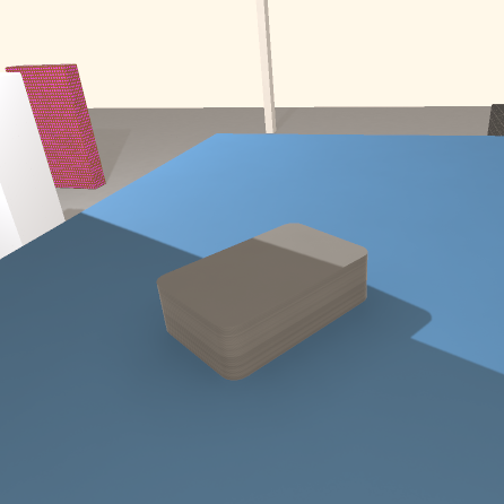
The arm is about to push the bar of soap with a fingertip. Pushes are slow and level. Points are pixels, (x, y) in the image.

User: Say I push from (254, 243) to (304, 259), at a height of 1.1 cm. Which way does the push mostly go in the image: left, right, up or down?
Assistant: right

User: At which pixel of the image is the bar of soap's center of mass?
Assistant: (268, 288)

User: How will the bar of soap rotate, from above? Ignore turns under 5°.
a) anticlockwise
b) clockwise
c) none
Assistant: b
